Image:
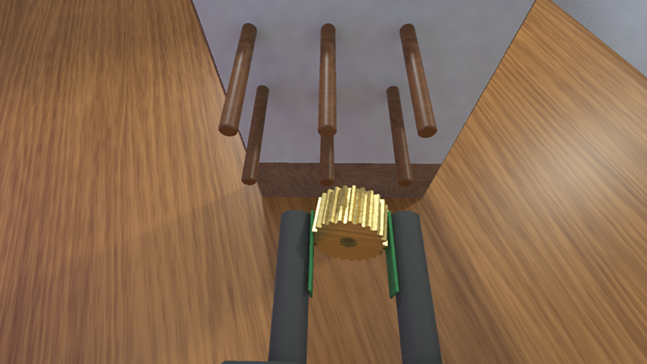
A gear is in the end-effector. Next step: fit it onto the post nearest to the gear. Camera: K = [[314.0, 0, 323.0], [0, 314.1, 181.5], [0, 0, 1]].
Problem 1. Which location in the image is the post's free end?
(326, 182)
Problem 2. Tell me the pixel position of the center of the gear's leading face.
(352, 208)
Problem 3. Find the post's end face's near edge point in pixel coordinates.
(326, 179)
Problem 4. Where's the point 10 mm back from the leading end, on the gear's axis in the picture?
(349, 230)
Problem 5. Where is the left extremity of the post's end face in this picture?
(320, 182)
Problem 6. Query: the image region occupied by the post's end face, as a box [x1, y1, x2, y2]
[320, 179, 333, 185]
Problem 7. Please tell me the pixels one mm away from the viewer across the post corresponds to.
1.2
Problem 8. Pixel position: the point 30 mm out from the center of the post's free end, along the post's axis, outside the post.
(326, 253)
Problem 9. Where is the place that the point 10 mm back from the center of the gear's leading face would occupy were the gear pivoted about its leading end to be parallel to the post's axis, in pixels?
(353, 233)
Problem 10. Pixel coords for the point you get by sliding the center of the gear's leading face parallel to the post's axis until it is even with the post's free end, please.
(351, 177)
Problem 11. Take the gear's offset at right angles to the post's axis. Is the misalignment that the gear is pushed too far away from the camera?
No
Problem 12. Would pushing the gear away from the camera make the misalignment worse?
No
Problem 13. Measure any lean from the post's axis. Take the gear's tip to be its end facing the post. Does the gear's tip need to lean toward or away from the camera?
It needs to lean toward the camera.
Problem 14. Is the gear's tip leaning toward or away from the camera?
It's leaning away from the camera.
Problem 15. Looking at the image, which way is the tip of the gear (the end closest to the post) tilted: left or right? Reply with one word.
right
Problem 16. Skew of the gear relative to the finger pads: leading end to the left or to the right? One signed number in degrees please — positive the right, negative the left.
8
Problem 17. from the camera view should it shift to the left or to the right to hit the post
to the left
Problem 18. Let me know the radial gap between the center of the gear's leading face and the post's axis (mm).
11
